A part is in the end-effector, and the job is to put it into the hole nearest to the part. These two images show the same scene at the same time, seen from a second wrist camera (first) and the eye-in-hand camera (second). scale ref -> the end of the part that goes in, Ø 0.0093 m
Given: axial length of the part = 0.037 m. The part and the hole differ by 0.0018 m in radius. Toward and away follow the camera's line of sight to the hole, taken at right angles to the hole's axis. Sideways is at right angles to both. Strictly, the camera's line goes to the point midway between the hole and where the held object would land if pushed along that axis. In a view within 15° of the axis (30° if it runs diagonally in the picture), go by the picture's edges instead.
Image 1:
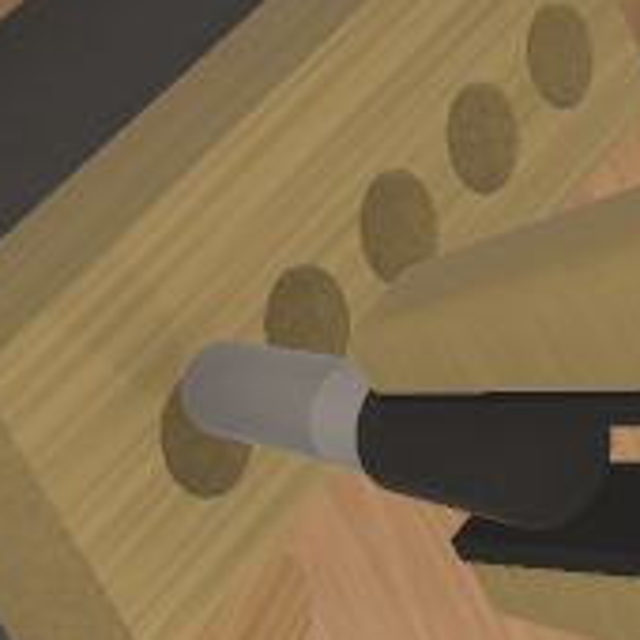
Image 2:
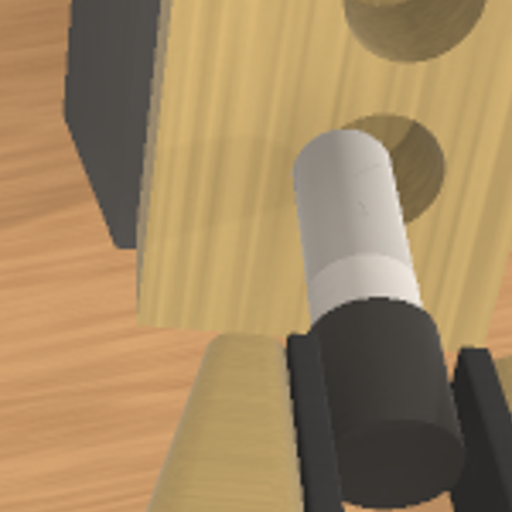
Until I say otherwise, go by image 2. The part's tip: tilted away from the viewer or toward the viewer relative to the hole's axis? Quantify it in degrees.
Toward, 12.6°

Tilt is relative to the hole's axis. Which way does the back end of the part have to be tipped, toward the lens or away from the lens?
Toward the lens

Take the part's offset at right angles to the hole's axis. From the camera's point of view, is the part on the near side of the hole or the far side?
The near side.

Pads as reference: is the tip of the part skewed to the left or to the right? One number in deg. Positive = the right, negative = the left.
-2.4

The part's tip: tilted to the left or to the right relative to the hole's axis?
Right

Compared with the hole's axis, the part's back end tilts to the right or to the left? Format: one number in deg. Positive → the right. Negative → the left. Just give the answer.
-4.7

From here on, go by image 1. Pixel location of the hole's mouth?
(207, 433)

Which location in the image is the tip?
(217, 386)

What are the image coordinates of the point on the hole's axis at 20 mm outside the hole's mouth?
(391, 435)

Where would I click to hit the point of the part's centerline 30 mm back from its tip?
(471, 439)

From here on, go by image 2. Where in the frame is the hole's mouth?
(378, 174)

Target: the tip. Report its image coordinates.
(340, 163)

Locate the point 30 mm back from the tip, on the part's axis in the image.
(379, 397)

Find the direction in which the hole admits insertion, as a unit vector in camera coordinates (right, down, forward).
[0.06, -0.51, 0.86]

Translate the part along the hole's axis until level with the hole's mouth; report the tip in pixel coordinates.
(337, 153)

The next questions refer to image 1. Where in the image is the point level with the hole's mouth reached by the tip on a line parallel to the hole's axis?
(199, 386)

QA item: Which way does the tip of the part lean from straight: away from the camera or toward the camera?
The tip leans 10.0° away from the camera.
